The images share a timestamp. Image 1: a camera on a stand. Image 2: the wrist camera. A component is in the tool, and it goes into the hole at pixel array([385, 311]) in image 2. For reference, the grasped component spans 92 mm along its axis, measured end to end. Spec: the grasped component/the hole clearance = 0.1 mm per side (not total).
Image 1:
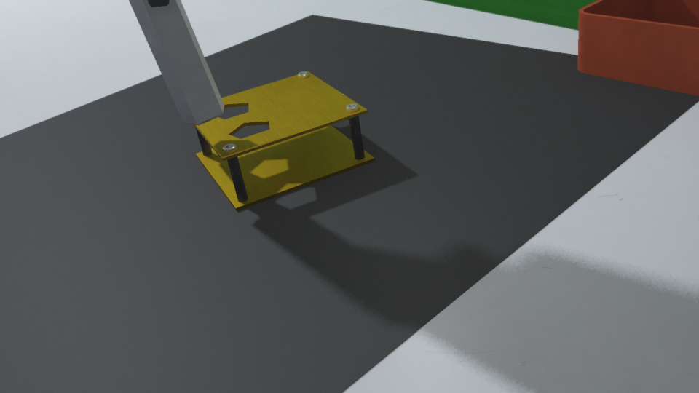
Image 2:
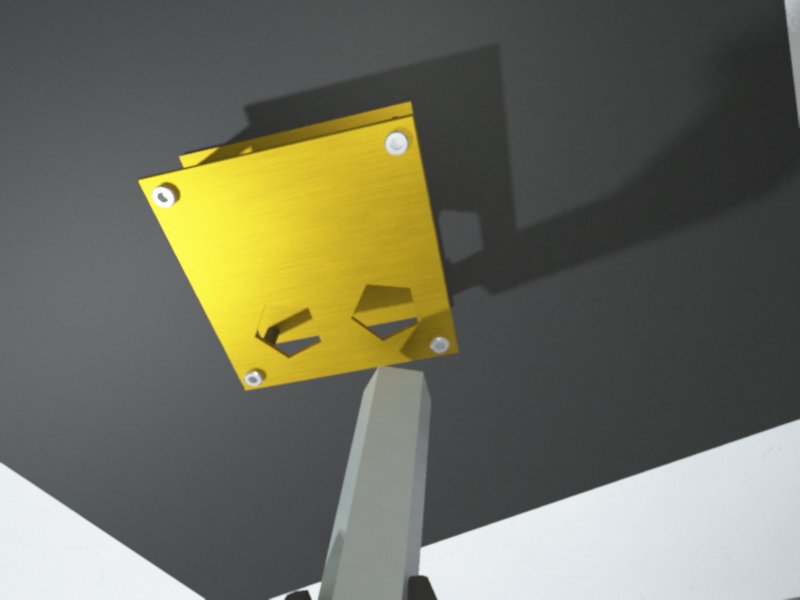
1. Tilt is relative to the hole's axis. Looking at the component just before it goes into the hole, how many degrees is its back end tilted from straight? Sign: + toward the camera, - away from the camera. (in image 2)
-8°
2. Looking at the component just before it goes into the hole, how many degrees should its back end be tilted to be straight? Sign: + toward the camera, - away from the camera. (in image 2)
+8°
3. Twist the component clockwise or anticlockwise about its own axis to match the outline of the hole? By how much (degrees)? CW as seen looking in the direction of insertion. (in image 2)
0°
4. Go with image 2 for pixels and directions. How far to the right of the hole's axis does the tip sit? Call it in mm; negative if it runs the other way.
4
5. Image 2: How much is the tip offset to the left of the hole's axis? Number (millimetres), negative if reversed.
-4
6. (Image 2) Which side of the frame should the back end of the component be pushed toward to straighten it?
Right
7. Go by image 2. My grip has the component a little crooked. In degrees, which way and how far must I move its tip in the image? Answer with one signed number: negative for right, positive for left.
6°
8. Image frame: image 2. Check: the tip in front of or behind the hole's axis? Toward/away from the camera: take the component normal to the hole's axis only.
behind
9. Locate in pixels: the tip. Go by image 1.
(206, 117)
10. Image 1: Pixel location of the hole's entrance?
(251, 129)
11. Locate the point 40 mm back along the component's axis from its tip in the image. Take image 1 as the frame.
(171, 34)
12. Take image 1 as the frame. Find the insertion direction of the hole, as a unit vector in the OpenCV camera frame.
[0.15, 0.85, 0.50]
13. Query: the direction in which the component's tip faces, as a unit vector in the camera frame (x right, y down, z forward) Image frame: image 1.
[0.30, 0.86, 0.41]
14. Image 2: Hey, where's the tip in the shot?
(398, 385)
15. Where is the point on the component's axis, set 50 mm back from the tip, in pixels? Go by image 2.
(373, 562)
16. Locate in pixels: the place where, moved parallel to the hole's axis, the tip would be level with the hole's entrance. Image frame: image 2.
(398, 360)
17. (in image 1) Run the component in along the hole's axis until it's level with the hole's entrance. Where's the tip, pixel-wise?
(213, 142)
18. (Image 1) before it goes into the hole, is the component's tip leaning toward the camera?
yes
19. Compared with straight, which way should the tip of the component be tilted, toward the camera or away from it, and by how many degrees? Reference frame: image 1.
Away from the camera, 7°
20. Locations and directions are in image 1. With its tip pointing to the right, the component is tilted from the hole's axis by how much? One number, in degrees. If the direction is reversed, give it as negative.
8
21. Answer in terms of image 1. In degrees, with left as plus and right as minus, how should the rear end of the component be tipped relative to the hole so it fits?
-8°
